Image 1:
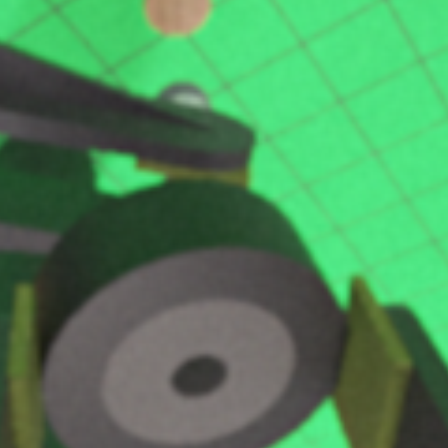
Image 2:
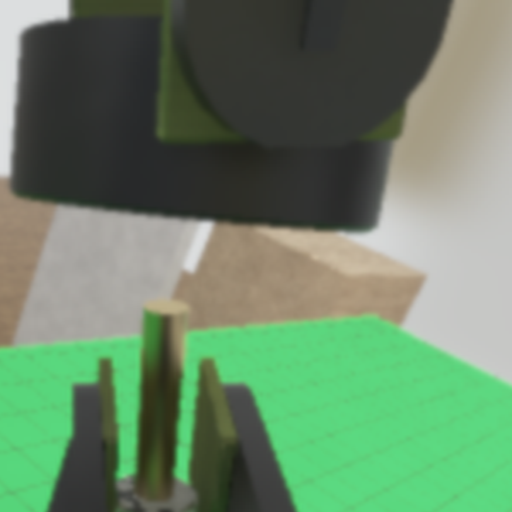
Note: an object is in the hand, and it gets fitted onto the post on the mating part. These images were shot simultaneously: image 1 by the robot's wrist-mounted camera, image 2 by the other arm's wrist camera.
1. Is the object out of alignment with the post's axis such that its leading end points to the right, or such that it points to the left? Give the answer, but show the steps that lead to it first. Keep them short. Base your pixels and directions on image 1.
Leading end at (170, 296)
10 mm back along its center line: (185, 337)
If it were straight, that would be at (176, 333)
The difference has a component of 7.6 px to the right
At about 6.64 px/mm, that's 7.6 / 6.64 = 1.1 mm
Its back end leans asin(1.1 / 10) = 6° that way, so its leading end points to the left
So: Left
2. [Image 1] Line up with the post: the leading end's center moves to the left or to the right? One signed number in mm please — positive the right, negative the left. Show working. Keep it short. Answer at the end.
Leading end at (170, 296), post at (218, 251)
Gap along the axis ≈ 15.7 mm
Pushed straight on, it lands at (163, 248)
Its miss has a component of 53.3 px to the left
Scale that way ≈ 5.73 px/mm
Offset = 53.3 / 5.73 = 9.3 mm
So: 9.3
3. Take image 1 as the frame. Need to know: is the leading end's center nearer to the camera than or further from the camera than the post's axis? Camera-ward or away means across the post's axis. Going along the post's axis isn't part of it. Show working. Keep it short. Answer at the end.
Image 1: leading end at (170, 296), post at (218, 251)
Image 2: leading end at (187, 212), post at (166, 306)
Let g be the gap along the axis, d the offset away from image 1's camera, and s the offset to the right in image 1
s ≈ -9.3 mm
In image 1 it looks 5.1 mm out along the axis: 0.52 g + 0.85 d + 0.05 s = 5.1
In image 2 it looks 11.9 mm out along the axis: 0.95 g + 0.15 d + 0.27 s = 11.9
Solving: g = 15.6 mm, d = -3.0 mm
So: Nearer
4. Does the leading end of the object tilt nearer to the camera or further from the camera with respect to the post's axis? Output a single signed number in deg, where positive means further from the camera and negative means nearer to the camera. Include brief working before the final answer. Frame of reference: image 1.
If it were straight, the object would be seen about 34° from end-on
It's seen about 41° from end-on
Its back end leans 41 - 34 = 7° further from the camera, so its leading end points nearer to the camera
So: -7
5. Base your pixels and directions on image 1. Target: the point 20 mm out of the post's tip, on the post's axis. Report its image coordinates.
(235, 315)
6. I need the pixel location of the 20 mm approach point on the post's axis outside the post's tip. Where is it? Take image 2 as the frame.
(175, 164)
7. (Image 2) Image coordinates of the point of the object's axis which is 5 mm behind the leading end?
(193, 171)
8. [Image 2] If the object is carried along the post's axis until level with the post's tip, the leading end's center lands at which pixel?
(179, 329)
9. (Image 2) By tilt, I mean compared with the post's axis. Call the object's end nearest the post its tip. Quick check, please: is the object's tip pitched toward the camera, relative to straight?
Yes
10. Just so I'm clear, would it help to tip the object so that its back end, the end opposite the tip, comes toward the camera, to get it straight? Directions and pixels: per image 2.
Yes
